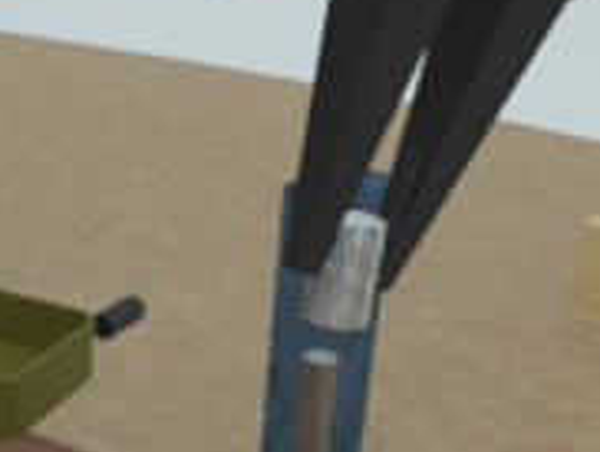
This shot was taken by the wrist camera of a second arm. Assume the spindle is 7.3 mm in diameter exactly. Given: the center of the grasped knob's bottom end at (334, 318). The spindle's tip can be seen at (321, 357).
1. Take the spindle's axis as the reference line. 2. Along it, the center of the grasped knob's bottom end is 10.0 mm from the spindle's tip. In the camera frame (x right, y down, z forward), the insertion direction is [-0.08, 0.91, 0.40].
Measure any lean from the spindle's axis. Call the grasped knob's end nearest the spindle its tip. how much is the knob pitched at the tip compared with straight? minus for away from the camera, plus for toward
+5°

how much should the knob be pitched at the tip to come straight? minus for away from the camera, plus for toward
-5°

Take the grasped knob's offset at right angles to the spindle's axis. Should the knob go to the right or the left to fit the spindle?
It should go to the left.

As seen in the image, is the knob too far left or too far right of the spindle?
Too far right
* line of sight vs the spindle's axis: 64°
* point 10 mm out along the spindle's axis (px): (325, 315)
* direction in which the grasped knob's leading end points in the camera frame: [-0.16, 0.93, 0.32]
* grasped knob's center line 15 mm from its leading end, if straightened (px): (341, 253)
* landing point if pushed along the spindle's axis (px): (329, 359)
